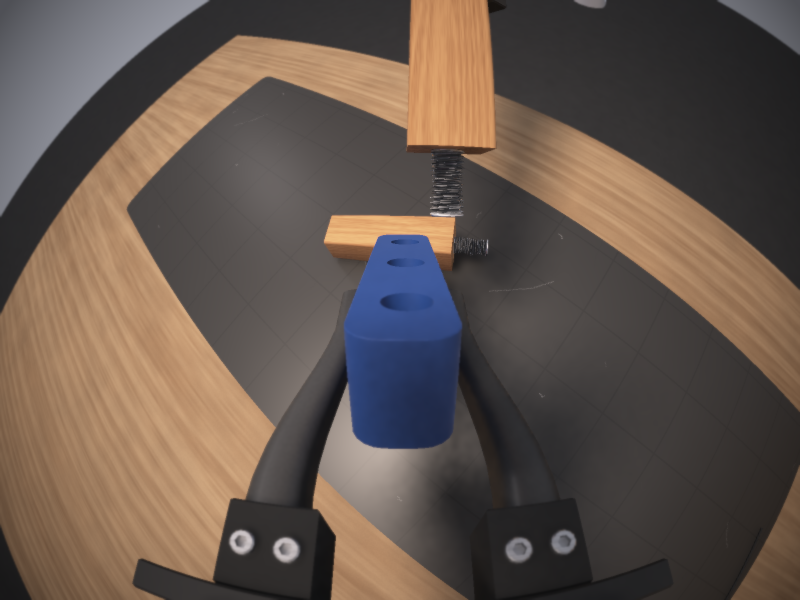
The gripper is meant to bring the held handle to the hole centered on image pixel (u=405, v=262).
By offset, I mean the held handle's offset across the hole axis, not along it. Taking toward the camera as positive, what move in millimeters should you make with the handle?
1.9 mm
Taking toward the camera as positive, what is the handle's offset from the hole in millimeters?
-1.9 mm
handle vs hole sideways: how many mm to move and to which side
11.8 mm, left
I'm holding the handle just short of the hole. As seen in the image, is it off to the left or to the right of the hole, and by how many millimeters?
To the right, 11.8 mm
